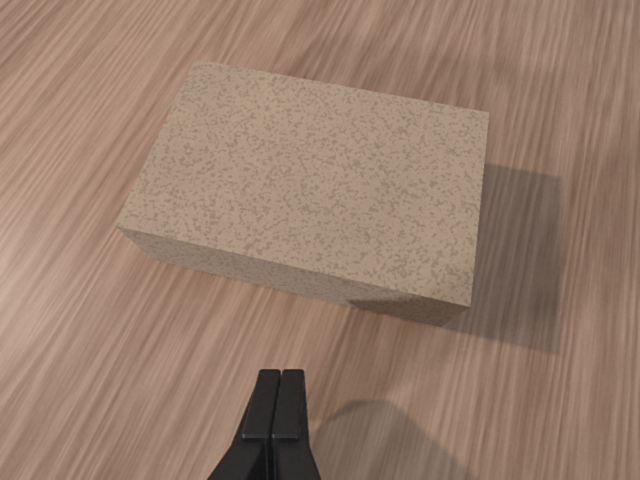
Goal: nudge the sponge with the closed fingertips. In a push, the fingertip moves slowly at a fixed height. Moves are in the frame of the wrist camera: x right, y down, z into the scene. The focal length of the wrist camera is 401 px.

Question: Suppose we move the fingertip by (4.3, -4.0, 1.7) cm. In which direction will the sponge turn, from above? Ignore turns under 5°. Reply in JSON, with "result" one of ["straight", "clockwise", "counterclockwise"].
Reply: {"result": "counterclockwise"}

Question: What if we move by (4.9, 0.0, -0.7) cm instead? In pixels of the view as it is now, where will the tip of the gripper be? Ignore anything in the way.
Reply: (486, 424)
